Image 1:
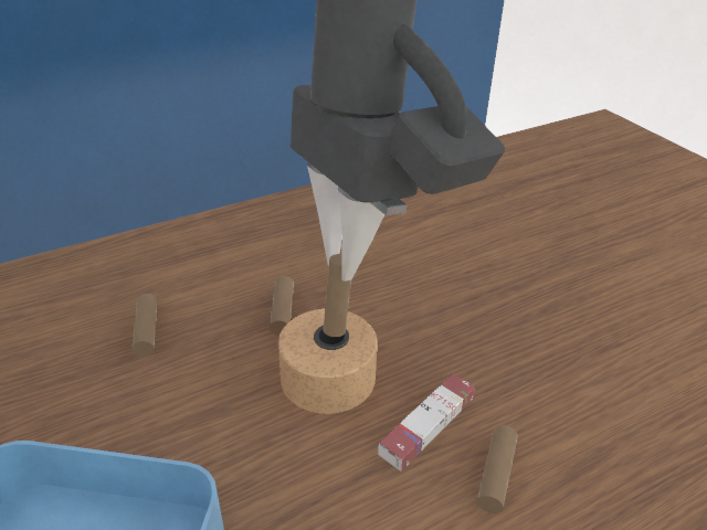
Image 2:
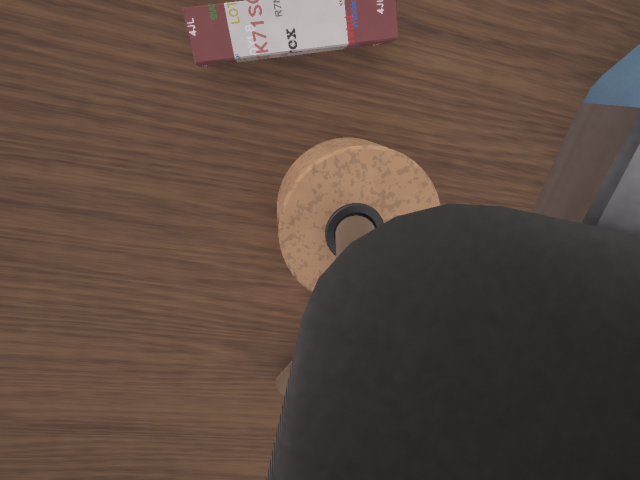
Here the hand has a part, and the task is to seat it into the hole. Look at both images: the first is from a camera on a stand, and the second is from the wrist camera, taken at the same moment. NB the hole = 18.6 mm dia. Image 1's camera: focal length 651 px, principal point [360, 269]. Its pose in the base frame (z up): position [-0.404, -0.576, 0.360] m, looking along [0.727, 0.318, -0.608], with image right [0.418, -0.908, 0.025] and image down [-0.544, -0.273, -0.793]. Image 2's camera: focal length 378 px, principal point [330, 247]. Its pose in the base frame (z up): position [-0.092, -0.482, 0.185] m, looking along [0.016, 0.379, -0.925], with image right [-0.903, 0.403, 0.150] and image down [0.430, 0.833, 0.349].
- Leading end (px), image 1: [334, 330]
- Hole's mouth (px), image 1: [331, 335]
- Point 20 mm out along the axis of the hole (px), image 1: [331, 314]
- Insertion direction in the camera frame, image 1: [-0.03, 0.79, 0.61]
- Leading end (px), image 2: [355, 234]
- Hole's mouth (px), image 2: [355, 234]
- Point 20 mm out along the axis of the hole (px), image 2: [367, 251]
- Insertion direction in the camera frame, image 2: [-0.15, -0.35, 0.93]
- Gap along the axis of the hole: 5.2 mm
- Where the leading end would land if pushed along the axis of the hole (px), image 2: [352, 230]
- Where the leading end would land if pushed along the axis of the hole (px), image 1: [334, 335]
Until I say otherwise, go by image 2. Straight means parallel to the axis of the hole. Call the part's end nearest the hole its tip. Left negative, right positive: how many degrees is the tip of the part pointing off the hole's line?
9°
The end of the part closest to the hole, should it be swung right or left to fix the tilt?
It should be swung left.
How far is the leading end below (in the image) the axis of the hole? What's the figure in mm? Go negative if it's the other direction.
-1.6
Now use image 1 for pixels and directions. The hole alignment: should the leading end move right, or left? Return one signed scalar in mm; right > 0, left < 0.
-2.0
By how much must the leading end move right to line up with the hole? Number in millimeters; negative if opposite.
-2.0
